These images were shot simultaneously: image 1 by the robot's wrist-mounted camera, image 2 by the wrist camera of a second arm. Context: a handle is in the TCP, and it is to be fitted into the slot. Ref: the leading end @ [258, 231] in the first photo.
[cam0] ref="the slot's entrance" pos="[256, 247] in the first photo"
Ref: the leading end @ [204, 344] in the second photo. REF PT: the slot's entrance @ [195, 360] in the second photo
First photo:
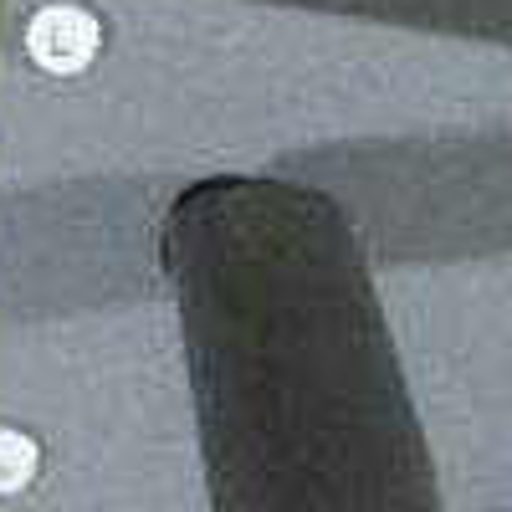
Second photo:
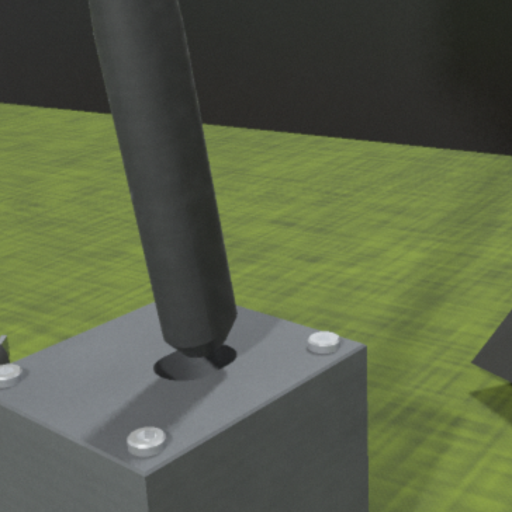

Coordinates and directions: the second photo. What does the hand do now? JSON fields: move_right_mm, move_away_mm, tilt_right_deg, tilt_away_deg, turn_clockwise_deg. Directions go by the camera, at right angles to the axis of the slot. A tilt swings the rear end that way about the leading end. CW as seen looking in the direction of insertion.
{"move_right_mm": -1.8, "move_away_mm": 1.9, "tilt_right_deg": 6, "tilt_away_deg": 6, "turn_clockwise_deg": 10}
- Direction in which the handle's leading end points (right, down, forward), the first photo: [-0.15, -0.33, 0.93]
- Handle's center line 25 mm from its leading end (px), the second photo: [177, 214]
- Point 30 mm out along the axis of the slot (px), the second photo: [182, 199]
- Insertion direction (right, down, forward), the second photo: [0.05, 0.94, 0.34]
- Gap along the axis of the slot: 4.0 mm
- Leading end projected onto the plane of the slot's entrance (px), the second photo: [206, 364]
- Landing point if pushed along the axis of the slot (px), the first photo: [262, 217]

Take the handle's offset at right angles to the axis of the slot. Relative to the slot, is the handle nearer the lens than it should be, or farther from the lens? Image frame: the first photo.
Nearer

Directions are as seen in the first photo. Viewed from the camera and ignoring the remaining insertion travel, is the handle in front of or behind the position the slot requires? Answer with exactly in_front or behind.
in_front
